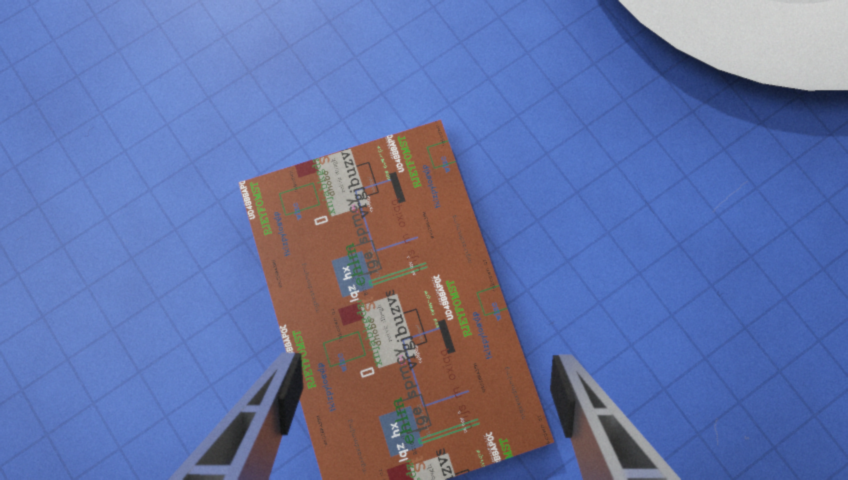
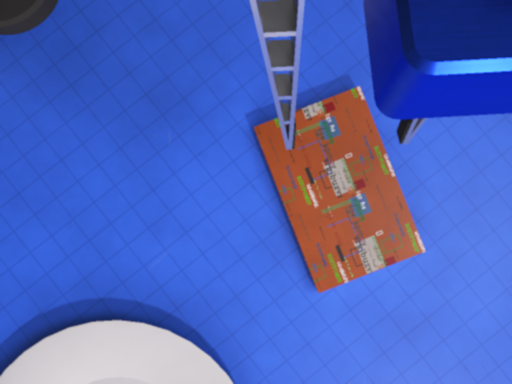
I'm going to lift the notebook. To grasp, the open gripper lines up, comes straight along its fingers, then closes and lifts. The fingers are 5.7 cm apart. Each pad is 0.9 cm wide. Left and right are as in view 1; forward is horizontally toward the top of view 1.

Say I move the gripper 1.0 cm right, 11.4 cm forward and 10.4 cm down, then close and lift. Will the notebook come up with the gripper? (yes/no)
no
